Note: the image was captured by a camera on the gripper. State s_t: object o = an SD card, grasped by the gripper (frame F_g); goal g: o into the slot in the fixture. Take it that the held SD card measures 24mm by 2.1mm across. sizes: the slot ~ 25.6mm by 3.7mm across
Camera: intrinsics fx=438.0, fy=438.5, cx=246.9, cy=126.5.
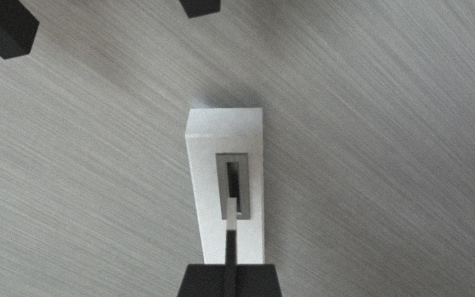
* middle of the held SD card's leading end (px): (232, 232)
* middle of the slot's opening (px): (233, 189)
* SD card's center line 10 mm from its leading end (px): (232, 265)
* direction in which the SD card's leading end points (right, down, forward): [-0.01, -0.57, 0.82]
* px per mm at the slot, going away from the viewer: 2.0
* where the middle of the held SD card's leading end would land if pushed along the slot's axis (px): (238, 131)
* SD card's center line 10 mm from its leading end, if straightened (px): (230, 267)
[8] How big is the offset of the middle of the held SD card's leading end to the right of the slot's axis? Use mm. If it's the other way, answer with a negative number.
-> 0.5
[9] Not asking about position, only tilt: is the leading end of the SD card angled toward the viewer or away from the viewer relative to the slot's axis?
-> away
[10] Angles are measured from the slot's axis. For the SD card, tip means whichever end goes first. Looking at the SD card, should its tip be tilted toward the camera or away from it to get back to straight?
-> toward
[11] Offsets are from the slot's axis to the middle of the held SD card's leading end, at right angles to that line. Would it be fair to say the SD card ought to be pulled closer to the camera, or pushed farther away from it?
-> pushed
